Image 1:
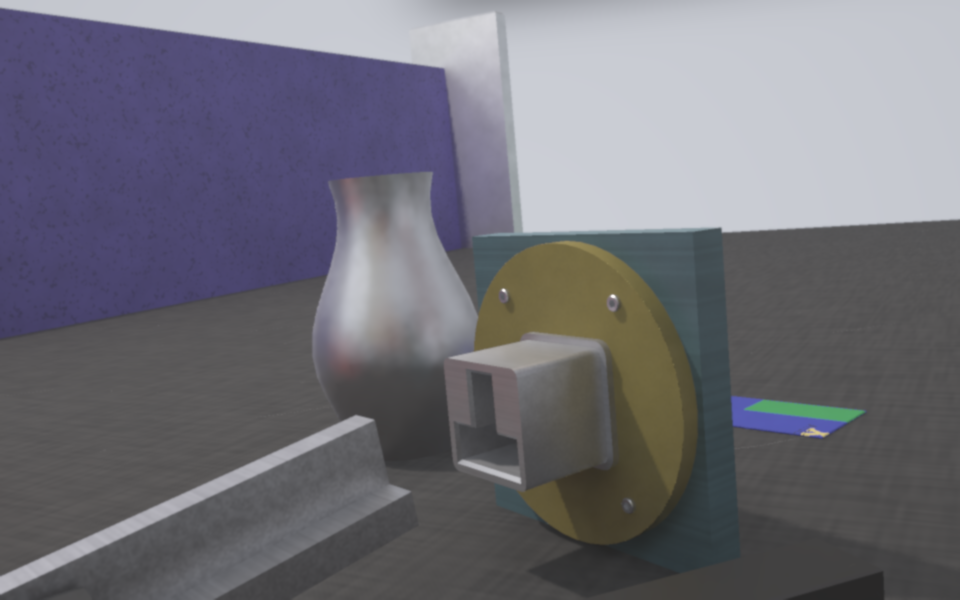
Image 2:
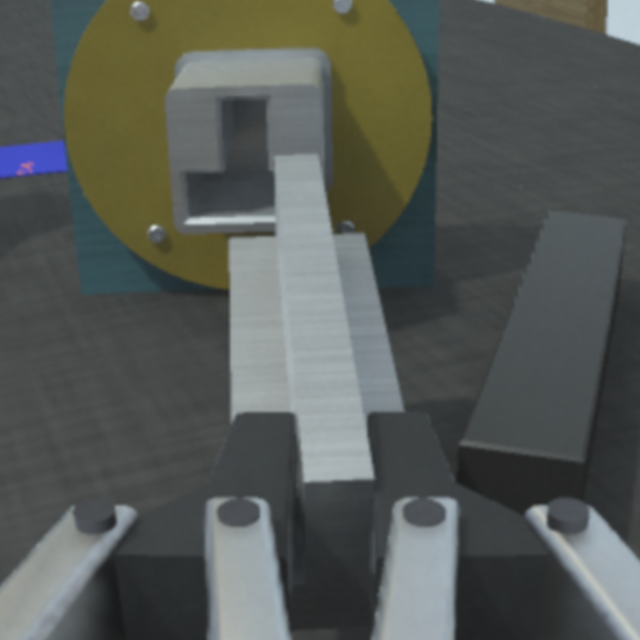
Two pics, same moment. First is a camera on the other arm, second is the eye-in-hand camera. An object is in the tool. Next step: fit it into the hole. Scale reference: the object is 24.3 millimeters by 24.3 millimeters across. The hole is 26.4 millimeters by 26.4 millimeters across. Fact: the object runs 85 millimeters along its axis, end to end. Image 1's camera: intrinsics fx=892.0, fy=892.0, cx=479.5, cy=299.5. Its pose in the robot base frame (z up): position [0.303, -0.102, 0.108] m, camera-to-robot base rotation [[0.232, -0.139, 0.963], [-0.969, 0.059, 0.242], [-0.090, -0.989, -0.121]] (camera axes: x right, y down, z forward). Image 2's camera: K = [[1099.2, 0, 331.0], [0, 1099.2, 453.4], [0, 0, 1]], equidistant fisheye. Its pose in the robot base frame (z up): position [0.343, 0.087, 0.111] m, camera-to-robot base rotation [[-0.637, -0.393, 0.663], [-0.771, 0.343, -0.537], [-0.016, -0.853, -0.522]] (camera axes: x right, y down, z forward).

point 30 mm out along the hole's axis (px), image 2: (234, 204)
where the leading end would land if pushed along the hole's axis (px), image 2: (302, 155)

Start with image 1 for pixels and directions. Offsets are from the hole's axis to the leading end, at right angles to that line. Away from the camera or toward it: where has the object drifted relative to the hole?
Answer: Toward it

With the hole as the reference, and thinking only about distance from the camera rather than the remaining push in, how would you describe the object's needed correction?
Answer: Further from the camera
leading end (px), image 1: (376, 466)
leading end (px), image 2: (296, 217)
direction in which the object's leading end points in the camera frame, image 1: [0.72, -0.29, 0.63]
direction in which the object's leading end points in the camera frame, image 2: [-0.08, -0.64, 0.77]
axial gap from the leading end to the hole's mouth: 40.3 mm
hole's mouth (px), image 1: (483, 422)
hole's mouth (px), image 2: (245, 160)
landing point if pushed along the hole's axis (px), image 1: (510, 426)

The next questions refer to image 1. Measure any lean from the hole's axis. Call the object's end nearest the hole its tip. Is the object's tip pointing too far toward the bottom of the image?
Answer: No

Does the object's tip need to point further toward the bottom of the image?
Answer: Yes

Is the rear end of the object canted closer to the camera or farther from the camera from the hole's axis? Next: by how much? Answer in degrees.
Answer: closer, 2°

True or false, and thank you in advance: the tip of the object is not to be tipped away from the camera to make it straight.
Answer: True
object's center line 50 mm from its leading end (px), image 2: (316, 380)
